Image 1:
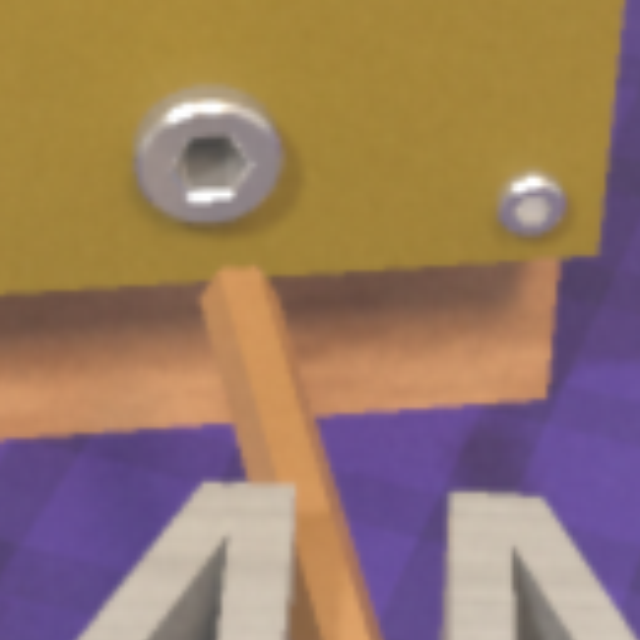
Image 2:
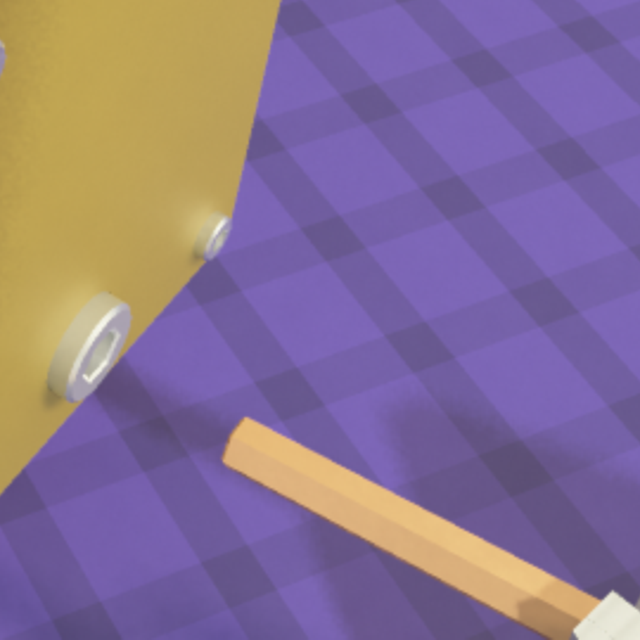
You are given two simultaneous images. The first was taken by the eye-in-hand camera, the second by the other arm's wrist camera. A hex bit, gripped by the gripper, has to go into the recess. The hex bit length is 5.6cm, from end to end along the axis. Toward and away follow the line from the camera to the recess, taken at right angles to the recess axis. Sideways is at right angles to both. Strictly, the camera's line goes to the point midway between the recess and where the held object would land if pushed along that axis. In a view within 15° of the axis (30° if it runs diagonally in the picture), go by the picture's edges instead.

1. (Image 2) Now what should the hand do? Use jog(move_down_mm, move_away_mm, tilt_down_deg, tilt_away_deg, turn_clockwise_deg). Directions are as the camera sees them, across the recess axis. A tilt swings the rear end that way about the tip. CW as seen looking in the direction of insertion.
jog(-0.2, -0.7, 4, 3, 0)
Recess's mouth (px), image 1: (210, 167)
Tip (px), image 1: (237, 293)
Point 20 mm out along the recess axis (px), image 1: (247, 351)
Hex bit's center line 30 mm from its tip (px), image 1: (319, 580)
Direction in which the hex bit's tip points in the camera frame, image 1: [-0.24, -0.60, 0.76]
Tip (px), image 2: (233, 440)
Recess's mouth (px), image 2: (101, 355)
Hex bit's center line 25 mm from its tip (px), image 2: (523, 593)
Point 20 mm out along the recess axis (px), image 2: (306, 483)
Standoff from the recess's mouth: 13 mm
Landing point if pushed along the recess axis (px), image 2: (102, 358)
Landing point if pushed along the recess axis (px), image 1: (213, 175)
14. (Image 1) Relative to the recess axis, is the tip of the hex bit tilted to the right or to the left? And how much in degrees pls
Left, 3 degrees
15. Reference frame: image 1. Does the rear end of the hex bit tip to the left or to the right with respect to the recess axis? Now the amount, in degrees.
Right, 3 degrees
